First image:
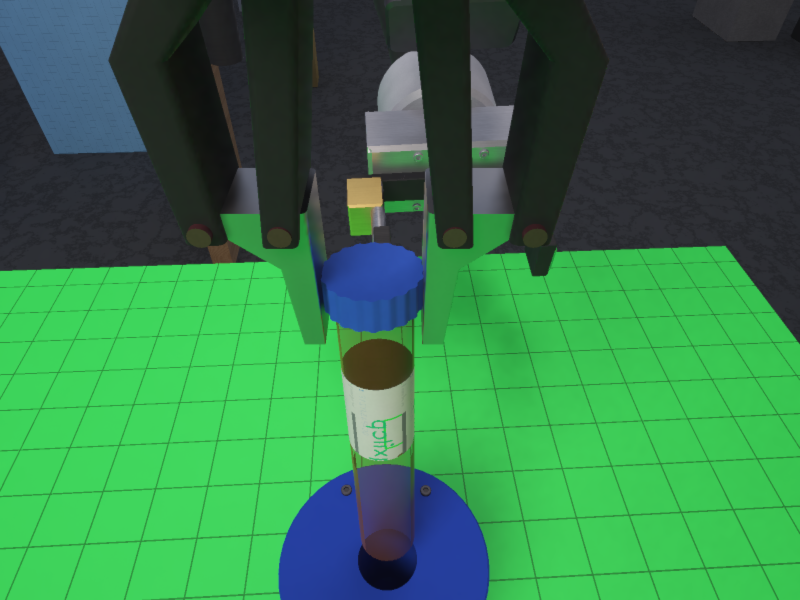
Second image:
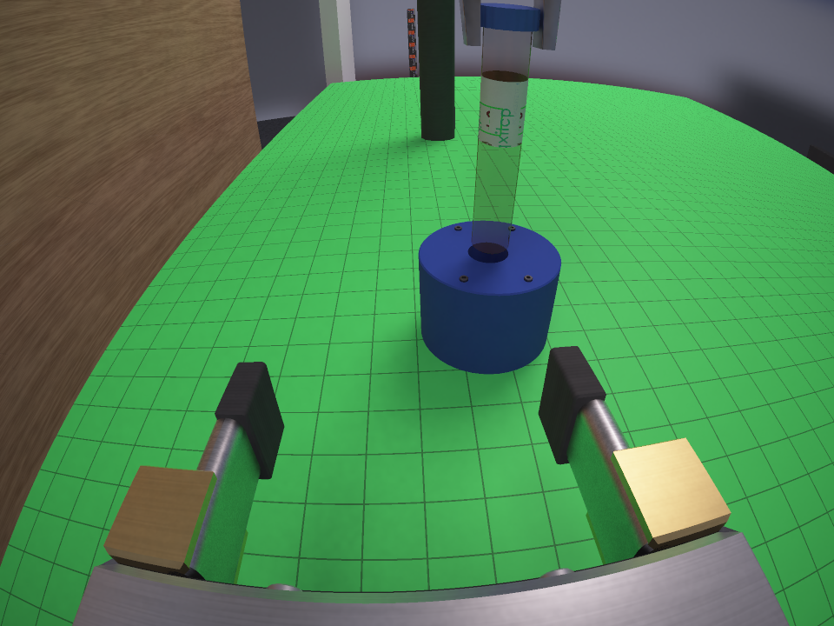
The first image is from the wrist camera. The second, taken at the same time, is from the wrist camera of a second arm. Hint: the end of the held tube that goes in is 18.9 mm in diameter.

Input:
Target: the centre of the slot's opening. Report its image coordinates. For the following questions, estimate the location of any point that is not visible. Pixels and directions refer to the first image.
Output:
(387, 558)

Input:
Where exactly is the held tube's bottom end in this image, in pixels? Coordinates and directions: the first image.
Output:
(387, 535)

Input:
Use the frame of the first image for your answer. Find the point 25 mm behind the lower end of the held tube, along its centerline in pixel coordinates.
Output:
(385, 495)

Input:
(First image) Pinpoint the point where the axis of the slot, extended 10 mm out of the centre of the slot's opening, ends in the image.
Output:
(386, 547)

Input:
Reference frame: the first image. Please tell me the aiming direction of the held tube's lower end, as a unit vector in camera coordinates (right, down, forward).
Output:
[0.02, 0.79, 0.61]

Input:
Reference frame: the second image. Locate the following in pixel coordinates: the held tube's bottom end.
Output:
(489, 243)

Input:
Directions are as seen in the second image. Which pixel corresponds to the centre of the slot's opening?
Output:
(488, 252)

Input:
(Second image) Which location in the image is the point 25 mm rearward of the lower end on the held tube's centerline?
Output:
(494, 200)

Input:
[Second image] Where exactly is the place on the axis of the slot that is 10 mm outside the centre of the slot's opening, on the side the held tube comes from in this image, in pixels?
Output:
(489, 235)

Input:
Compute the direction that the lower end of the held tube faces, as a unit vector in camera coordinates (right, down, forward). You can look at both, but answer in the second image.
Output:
[0.02, 0.70, 0.72]

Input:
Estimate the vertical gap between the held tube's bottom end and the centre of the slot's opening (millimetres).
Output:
8

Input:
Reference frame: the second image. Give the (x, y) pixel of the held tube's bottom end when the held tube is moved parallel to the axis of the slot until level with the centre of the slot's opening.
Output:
(489, 257)

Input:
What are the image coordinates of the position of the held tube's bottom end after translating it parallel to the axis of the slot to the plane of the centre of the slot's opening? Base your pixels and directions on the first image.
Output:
(388, 544)

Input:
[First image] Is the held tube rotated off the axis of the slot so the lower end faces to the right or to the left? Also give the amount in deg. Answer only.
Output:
1 deg right

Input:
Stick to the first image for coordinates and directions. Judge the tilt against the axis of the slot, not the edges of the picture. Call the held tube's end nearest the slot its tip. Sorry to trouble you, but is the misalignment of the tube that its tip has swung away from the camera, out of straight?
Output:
No

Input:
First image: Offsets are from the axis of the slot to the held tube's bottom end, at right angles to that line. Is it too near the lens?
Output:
No
